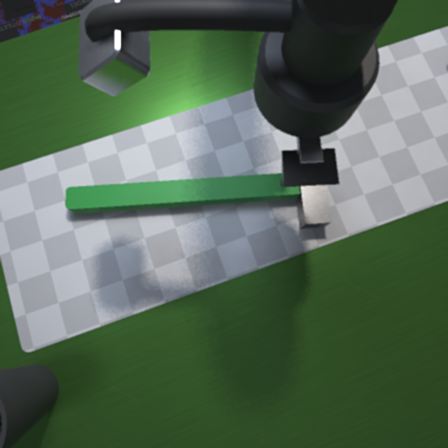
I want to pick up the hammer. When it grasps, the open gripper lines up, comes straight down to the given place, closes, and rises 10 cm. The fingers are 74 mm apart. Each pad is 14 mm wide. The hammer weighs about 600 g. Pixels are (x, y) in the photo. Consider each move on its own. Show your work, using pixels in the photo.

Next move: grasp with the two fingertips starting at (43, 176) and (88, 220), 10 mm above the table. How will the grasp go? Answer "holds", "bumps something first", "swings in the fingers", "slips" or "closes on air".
Way in: clear.
The fingers overlap it by 11 mm from their tips.
They meet a corner or a slope.
That's too steep for friction to hold.
Answer: slips

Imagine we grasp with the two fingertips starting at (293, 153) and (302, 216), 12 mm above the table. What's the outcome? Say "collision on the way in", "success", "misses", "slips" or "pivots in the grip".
Way in: a finger hits the hammer at (313, 216).
Answer: collision on the way in

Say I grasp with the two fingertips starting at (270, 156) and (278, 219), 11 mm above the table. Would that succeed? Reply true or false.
Way in: clear.
The fingers overlap it by 10 mm from their tips.
Width at the pads: 24 mm
Once gripped, the pads press on it head-on.
Weight: about 600 g
Center of mass: (293, 188), 21 mm horizontally from the middle of where it's gripped
The pads can hold that.
Answer: true
